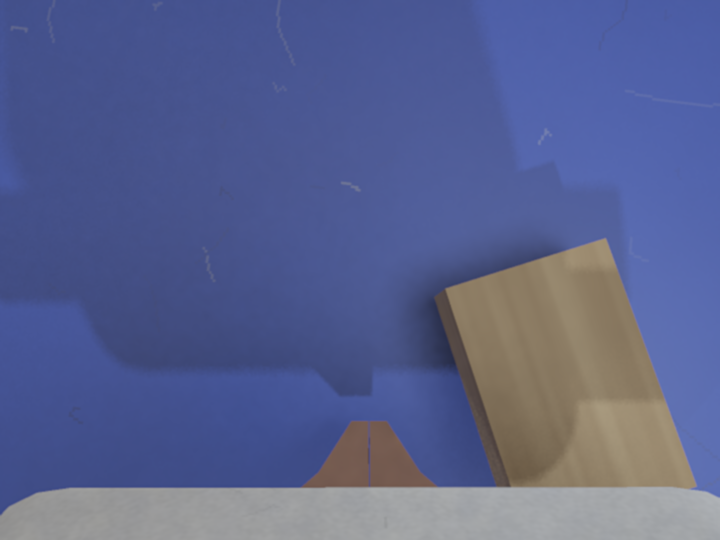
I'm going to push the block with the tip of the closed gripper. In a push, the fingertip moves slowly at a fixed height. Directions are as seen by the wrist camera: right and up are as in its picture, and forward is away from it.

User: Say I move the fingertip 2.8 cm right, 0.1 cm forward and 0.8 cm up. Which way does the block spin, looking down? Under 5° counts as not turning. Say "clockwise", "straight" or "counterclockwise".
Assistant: straight

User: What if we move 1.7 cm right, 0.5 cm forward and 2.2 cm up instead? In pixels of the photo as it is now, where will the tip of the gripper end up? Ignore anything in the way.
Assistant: (451, 326)
